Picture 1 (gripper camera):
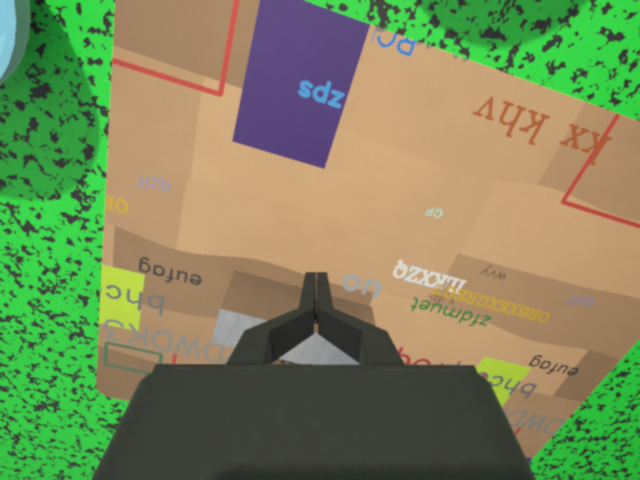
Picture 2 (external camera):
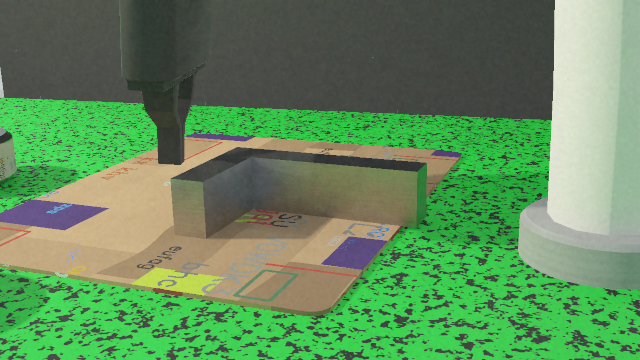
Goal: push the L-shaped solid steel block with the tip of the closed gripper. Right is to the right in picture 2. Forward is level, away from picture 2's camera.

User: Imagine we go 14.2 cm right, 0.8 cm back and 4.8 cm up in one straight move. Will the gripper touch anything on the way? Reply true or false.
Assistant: false
